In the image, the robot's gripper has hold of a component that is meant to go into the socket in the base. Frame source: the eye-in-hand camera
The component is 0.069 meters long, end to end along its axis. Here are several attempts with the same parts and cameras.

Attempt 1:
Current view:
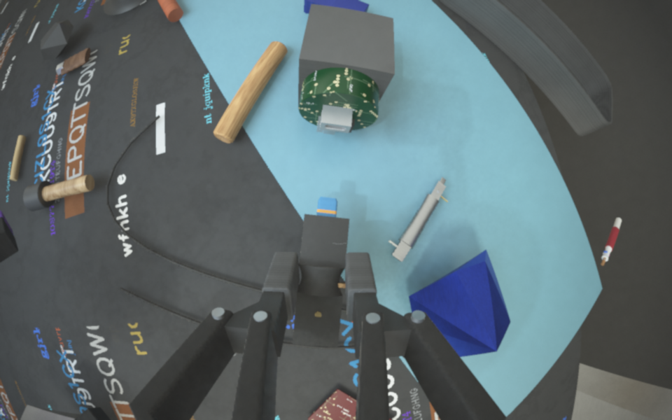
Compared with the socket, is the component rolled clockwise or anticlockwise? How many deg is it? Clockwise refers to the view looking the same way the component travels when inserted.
0°
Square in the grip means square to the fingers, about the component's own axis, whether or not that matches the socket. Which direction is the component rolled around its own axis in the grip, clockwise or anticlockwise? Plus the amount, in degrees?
7° clockwise
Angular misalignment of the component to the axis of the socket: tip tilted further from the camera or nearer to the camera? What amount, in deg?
0°
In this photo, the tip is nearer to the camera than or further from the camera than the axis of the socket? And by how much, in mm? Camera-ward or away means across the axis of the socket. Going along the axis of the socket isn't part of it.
0.4 mm nearer
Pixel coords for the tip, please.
(328, 197)
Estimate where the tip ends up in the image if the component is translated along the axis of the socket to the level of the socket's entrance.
(335, 127)

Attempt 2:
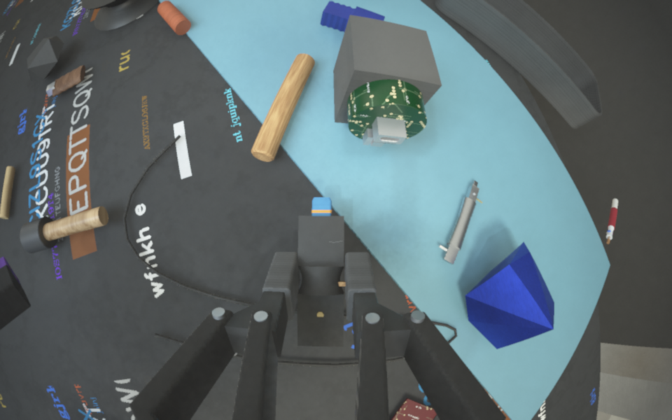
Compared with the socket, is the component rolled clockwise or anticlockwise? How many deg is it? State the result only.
10° anticlockwise
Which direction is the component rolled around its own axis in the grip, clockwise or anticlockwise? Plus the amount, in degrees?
0°
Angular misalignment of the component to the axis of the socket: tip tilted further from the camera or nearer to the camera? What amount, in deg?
2° nearer
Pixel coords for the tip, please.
(321, 197)
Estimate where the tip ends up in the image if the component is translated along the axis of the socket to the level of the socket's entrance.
(321, 141)

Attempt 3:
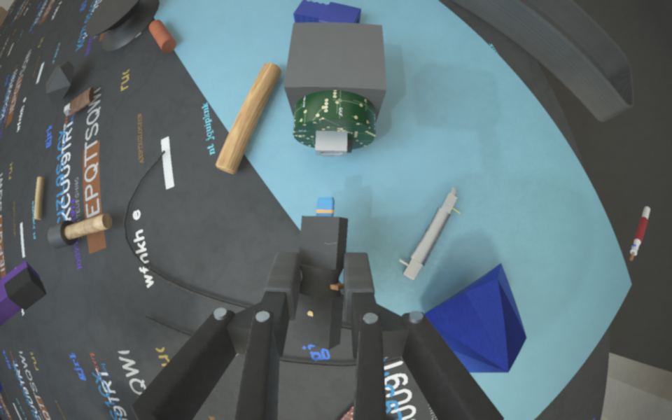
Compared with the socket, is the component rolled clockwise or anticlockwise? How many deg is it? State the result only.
31° anticlockwise
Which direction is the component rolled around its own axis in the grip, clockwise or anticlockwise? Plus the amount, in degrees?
32° anticlockwise
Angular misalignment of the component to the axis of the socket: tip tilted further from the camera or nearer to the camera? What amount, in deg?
2° nearer
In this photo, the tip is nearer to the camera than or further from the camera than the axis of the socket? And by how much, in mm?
2.5 mm nearer
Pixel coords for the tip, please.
(326, 197)
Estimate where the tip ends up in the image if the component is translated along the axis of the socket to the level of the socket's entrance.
(327, 151)

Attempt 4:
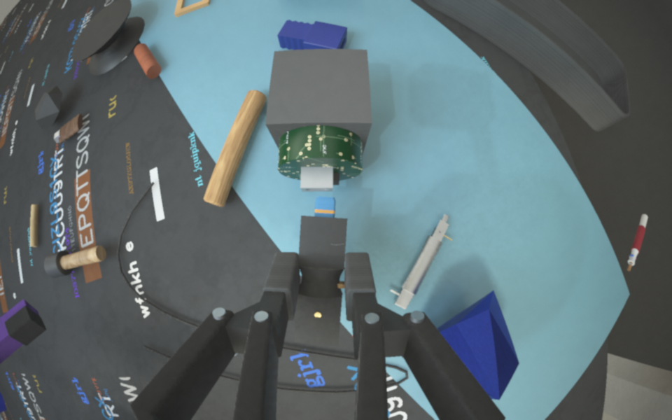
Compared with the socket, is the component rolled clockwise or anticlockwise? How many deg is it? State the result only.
0°
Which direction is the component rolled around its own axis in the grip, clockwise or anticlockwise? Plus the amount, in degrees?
0°
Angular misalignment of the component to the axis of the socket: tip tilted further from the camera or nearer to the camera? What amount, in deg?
6° nearer
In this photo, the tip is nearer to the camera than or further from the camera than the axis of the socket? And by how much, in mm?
5.4 mm nearer
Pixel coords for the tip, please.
(325, 197)
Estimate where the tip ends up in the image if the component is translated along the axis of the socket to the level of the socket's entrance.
(325, 187)

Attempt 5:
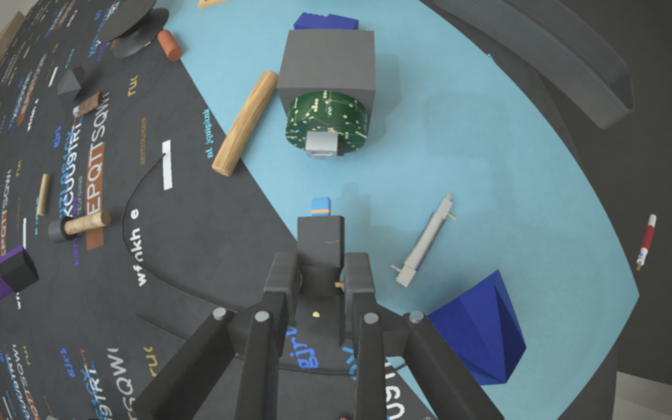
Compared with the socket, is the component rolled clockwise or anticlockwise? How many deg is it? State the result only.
16° anticlockwise
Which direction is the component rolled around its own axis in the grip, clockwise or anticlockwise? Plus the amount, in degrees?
17° anticlockwise
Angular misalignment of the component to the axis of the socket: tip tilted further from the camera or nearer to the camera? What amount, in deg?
3° nearer
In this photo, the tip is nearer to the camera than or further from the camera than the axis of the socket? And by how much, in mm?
0.3 mm nearer
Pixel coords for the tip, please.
(321, 197)
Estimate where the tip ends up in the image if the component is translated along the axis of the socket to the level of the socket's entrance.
(324, 153)

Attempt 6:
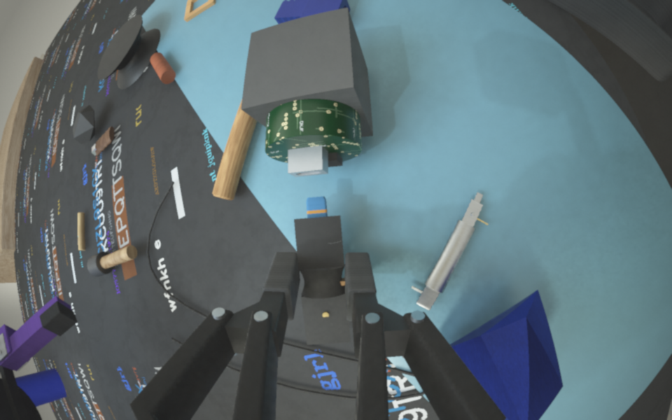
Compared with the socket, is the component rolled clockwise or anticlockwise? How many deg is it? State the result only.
15° clockwise
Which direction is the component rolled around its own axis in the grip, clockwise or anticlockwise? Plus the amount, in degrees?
0°
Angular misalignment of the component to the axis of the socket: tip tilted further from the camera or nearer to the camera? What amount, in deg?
5° nearer
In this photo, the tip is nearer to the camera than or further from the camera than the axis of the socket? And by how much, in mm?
10.8 mm further
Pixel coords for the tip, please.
(315, 197)
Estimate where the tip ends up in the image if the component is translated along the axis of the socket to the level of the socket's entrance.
(315, 178)

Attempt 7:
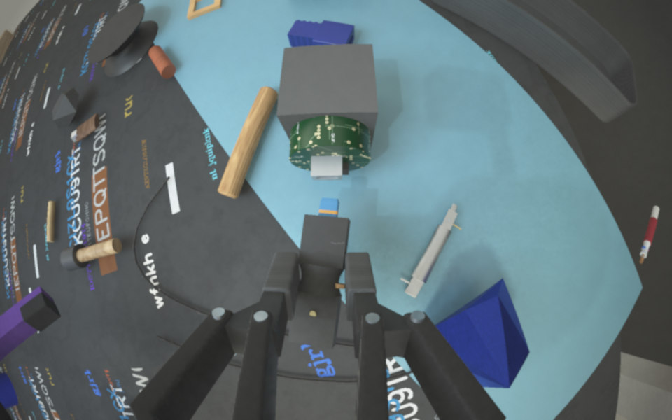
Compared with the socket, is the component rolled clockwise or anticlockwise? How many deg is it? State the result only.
7° anticlockwise
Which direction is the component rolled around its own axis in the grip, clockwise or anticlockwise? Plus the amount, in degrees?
10° anticlockwise
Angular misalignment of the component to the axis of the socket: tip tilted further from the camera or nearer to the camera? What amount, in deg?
1° further
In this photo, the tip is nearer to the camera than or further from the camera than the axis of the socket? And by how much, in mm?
4.1 mm nearer
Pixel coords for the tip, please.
(330, 198)
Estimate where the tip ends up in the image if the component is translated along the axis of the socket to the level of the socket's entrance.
(330, 175)

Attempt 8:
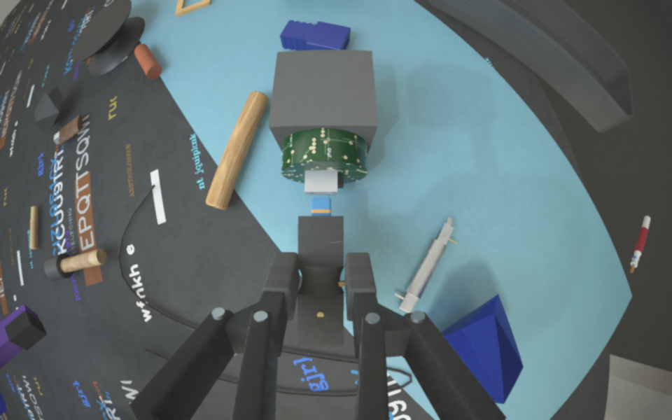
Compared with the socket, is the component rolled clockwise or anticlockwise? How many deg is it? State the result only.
0°
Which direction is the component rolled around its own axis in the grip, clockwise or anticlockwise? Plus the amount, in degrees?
0°
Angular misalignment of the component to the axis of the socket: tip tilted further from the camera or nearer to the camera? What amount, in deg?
0°
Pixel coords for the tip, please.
(321, 197)
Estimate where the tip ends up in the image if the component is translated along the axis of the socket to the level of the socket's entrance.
(321, 193)
